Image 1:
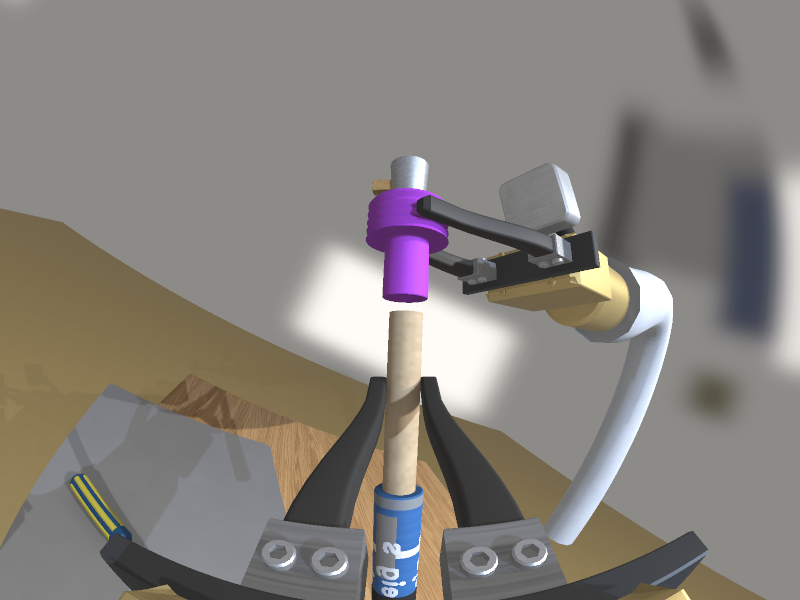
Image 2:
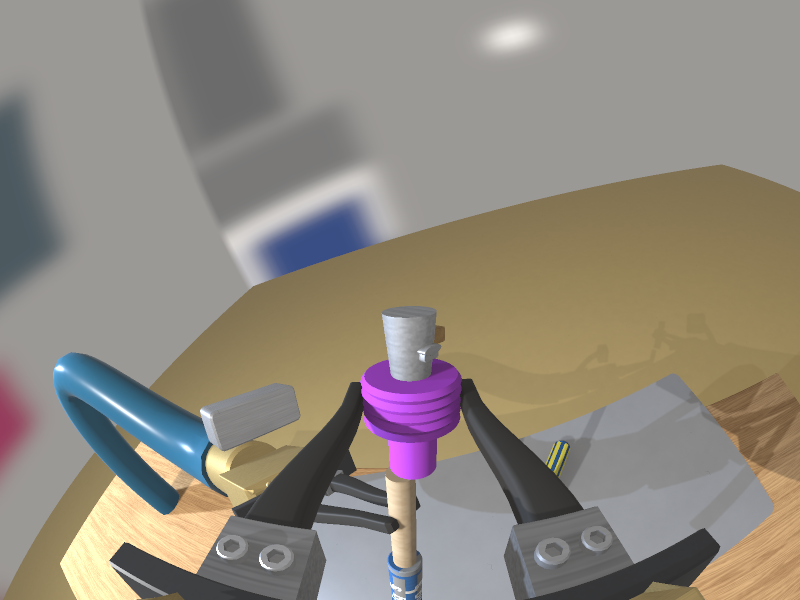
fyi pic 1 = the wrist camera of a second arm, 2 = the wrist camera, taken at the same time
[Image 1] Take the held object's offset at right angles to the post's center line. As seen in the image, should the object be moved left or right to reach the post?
Right
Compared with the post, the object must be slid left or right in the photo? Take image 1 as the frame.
Right
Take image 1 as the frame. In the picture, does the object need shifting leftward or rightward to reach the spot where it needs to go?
It needs shifting rightward.
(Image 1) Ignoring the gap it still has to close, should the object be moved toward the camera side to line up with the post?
Yes
